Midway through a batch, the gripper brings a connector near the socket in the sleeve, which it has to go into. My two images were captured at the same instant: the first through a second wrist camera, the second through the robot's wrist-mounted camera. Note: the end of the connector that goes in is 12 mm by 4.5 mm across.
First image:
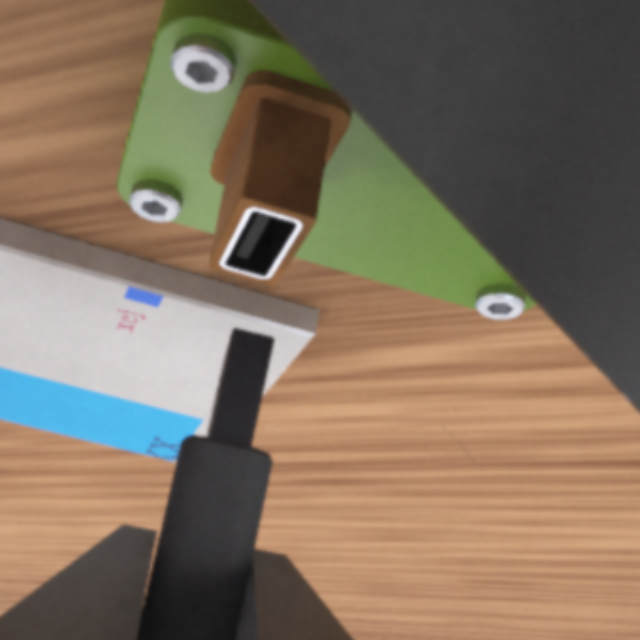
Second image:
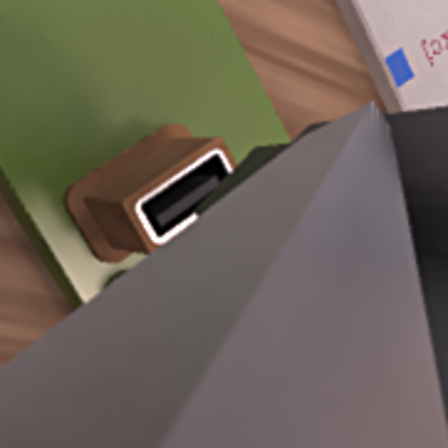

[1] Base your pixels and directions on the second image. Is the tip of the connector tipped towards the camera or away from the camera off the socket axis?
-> towards
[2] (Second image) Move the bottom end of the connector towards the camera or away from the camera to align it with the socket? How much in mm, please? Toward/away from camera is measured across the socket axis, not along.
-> 0 mm
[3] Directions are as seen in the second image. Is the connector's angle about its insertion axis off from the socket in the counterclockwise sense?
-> Yes.
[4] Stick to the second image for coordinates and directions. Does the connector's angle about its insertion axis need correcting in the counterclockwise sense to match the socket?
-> No.
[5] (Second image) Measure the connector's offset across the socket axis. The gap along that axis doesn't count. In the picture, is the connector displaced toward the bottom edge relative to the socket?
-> No
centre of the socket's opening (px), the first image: (259, 245)
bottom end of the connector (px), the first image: (248, 348)
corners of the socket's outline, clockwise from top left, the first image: (252, 208), (299, 222), (266, 277), (223, 265)
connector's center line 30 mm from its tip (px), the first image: (187, 624)
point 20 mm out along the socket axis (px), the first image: (230, 408)
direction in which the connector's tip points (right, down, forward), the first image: [0.20, -0.96, 0.21]
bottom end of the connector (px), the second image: (234, 191)
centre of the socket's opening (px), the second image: (188, 195)
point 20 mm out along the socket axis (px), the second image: (267, 200)
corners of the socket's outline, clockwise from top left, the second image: (137, 205), (217, 151), (236, 184), (157, 240)
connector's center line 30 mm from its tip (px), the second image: (415, 179)
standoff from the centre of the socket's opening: 13 mm
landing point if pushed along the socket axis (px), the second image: (186, 188)
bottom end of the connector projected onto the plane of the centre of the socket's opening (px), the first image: (265, 247)
